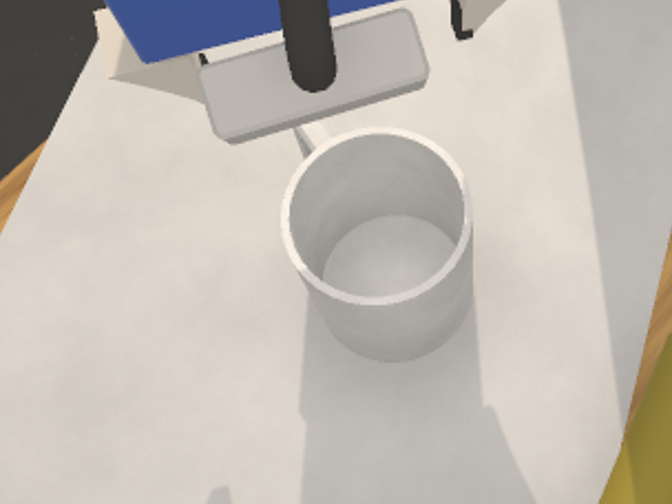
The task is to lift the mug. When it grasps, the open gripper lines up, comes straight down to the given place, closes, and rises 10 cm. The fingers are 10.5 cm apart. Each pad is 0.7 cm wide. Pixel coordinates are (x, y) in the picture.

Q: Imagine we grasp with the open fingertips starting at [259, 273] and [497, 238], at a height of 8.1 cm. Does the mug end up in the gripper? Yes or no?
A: Yes
